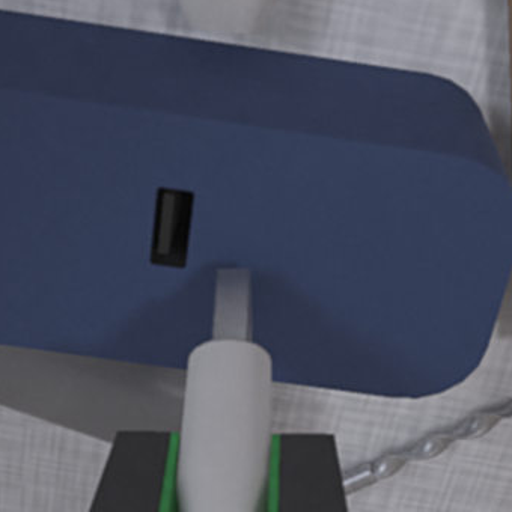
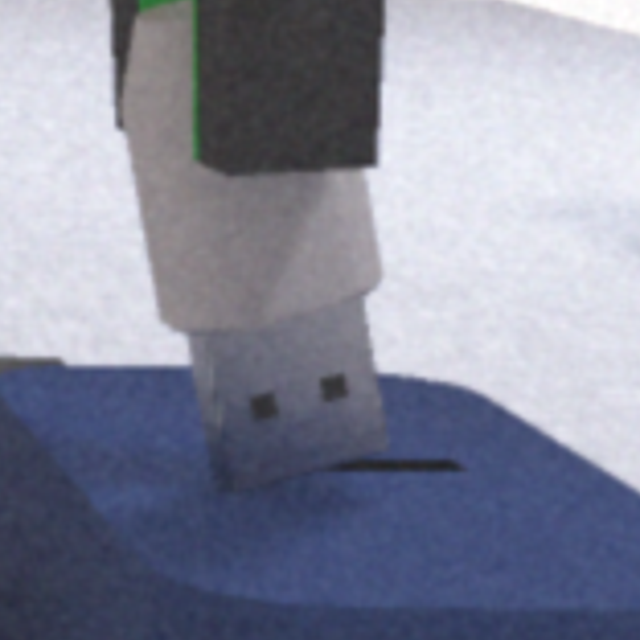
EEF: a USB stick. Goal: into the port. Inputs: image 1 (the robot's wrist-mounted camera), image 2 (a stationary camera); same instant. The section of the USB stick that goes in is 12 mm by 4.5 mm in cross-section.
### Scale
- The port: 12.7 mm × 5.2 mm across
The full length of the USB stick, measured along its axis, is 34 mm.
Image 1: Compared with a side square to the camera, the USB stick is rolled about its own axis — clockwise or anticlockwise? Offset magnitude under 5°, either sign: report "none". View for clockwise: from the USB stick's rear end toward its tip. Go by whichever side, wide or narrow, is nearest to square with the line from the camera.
none
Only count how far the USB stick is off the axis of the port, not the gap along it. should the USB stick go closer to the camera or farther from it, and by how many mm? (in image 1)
closer to the camera, 8 mm
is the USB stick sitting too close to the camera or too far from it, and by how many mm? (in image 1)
too far from the camera, 8 mm
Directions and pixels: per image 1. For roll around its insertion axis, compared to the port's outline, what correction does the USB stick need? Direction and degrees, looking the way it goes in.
Clockwise 8°
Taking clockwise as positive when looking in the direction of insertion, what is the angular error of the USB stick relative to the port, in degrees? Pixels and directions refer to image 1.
-8°
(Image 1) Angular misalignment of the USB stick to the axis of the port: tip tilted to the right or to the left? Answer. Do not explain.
left
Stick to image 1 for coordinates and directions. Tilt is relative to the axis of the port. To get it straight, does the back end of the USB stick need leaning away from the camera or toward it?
Toward the camera
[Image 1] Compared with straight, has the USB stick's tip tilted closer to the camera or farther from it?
Closer to the camera.
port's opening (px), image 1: [171, 228]
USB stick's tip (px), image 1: [235, 295]
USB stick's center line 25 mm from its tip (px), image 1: [225, 476]
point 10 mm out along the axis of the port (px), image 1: [158, 274]
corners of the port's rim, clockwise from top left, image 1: [156, 186], [195, 191], [185, 269], [149, 264]
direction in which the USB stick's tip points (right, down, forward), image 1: [-0.01, -0.60, 0.80]
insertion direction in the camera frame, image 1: [0.03, -0.38, 0.92]
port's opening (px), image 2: [379, 465]
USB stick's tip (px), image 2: [301, 466]
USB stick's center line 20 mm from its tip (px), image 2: [253, 194]
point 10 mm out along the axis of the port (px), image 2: [387, 330]
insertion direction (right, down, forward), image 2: [-0.05, 0.99, 0.15]
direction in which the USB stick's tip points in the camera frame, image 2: [0.17, 0.95, 0.27]
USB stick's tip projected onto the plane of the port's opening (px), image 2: [299, 489]
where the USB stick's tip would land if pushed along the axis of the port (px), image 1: [236, 288]
